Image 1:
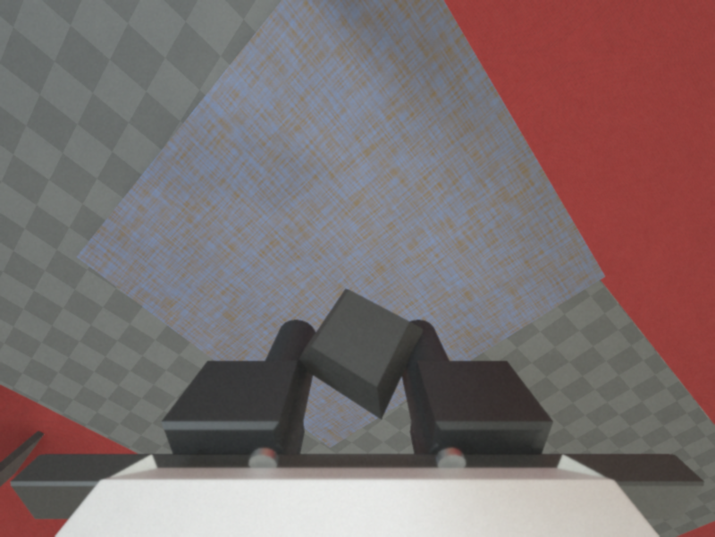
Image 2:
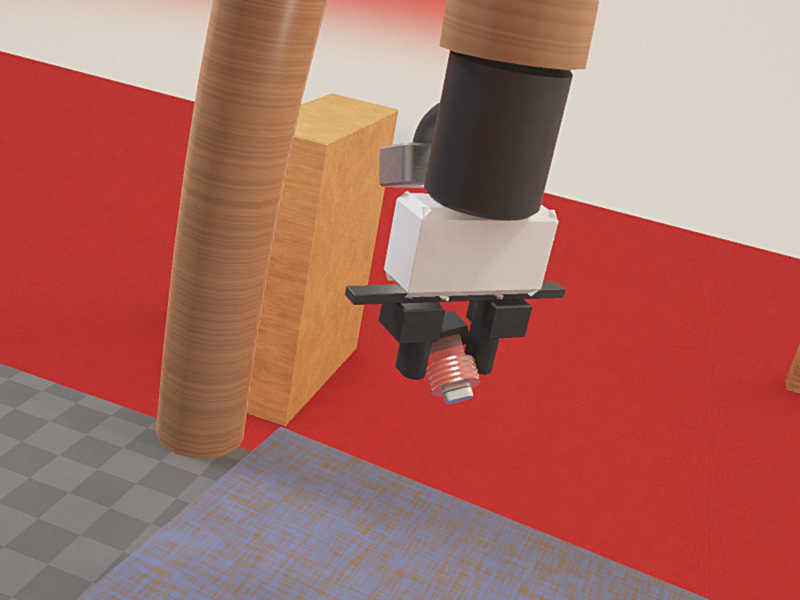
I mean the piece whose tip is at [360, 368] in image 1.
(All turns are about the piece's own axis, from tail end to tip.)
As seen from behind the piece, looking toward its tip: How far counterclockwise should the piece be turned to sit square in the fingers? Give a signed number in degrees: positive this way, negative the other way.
+30
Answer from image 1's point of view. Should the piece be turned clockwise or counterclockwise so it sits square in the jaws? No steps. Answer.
Counterclockwise
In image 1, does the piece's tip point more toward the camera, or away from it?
Away
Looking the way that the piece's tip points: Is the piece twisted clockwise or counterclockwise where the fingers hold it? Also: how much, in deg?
Clockwise, 30°
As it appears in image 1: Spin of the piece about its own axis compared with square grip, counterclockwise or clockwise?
Clockwise
